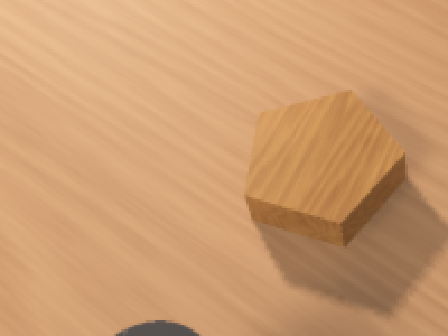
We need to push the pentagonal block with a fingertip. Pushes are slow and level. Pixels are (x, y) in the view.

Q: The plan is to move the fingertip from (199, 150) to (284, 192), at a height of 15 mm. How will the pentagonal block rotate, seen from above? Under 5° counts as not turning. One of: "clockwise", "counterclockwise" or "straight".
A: counterclockwise
